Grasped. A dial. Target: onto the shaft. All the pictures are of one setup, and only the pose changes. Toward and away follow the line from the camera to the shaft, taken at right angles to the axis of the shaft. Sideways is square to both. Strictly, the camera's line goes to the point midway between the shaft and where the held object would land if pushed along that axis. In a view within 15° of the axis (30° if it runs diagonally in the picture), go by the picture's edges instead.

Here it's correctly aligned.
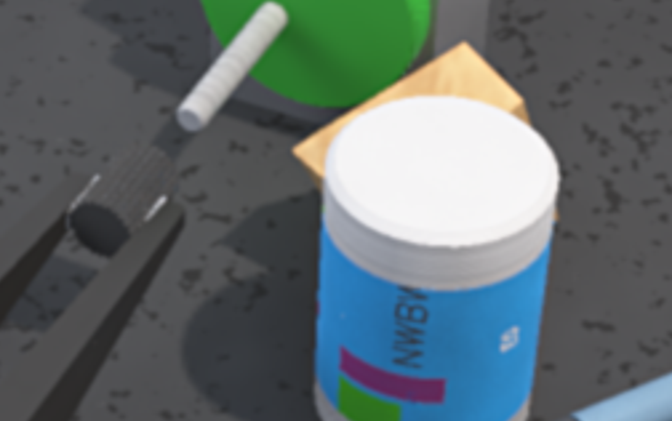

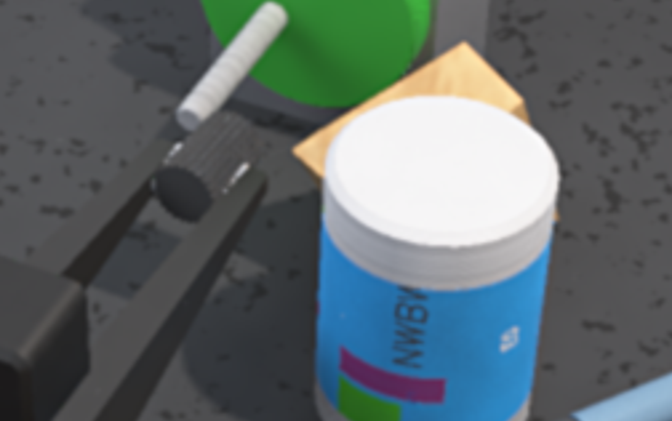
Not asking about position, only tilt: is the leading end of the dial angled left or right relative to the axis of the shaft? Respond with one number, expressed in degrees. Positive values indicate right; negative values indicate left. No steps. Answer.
+3
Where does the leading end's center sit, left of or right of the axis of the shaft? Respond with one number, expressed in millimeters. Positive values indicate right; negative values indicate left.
+10.6
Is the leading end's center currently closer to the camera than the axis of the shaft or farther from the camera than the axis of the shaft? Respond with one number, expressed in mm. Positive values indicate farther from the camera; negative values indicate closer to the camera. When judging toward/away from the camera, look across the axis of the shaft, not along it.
-5.9
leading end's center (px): [232, 139]

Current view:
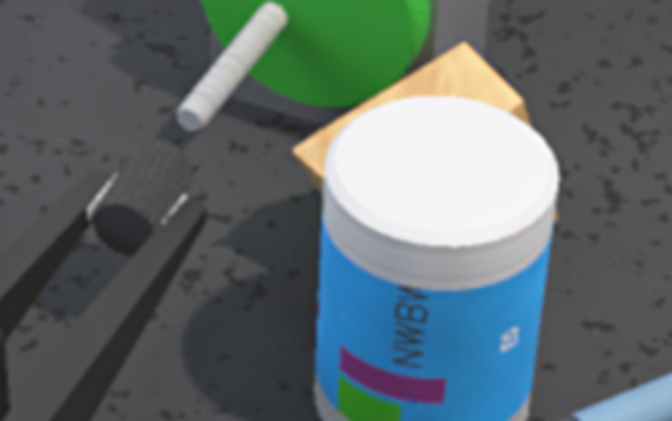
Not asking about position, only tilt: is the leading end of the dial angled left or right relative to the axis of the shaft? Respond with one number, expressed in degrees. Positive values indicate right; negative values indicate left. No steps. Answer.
-6
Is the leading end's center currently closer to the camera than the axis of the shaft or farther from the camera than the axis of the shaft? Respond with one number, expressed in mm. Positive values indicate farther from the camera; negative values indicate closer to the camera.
+3.8
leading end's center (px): [161, 165]

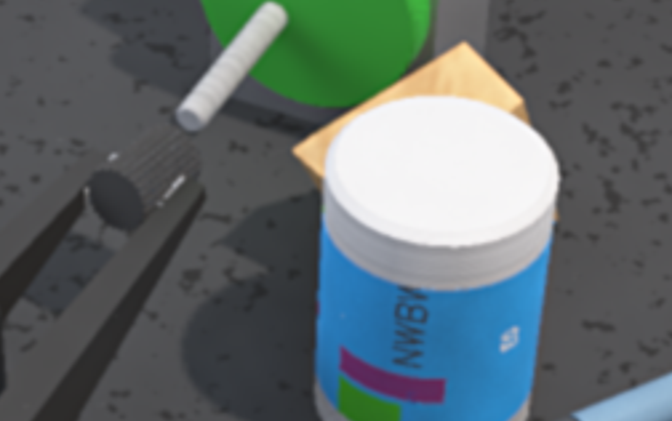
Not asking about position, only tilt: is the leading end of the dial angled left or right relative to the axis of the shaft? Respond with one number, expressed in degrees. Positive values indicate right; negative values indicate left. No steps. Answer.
+9
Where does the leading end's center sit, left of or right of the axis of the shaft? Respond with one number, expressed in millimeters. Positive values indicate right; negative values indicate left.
+2.1
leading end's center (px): [173, 154]

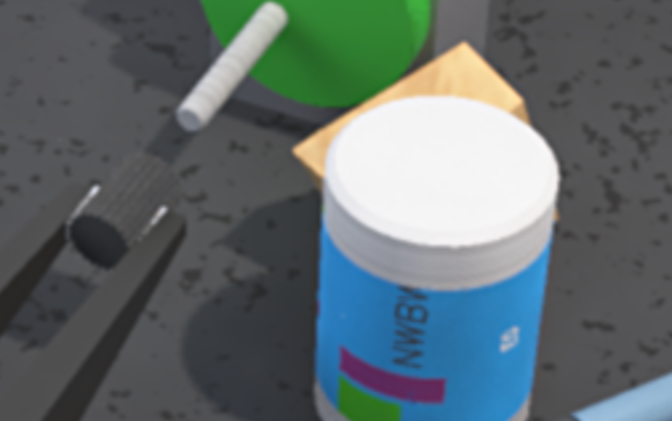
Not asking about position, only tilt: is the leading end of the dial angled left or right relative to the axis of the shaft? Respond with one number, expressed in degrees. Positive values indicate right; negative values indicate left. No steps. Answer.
+1
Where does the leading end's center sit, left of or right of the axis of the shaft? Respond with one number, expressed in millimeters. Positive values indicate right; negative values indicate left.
+1.9
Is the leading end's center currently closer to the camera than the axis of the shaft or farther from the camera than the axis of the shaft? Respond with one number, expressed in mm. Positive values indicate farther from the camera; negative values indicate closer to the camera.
-2.5
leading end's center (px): [151, 180]

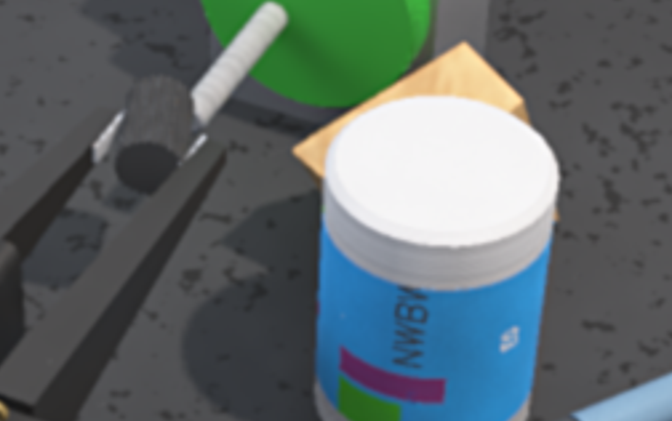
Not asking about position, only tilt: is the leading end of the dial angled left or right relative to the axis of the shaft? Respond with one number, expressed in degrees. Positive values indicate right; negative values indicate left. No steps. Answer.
-18
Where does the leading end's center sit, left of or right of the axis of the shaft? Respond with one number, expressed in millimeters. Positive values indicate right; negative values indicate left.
-7.7
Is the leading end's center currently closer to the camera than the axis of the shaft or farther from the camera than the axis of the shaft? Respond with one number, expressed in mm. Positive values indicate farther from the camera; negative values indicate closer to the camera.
-5.5
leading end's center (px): [160, 102]

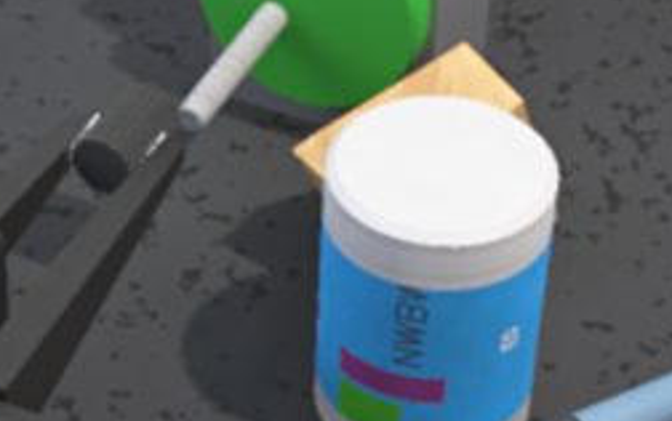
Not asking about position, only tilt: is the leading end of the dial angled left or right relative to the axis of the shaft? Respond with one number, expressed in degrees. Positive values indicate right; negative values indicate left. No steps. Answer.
+1
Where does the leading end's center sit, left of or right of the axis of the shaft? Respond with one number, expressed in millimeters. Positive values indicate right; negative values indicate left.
-8.6
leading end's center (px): [151, 109]

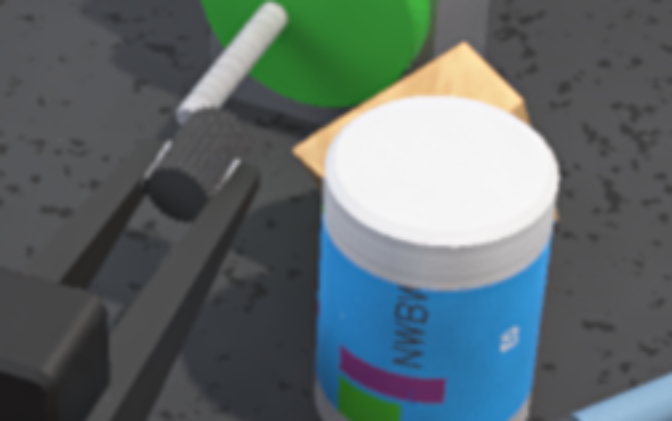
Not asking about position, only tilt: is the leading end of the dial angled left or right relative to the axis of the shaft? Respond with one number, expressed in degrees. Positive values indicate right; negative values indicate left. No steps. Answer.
-3
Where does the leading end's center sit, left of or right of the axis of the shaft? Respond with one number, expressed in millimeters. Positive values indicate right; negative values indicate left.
+7.4
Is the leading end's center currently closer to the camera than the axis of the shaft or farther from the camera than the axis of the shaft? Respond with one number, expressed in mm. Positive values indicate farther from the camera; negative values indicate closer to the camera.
-7.4
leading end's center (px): [219, 134]
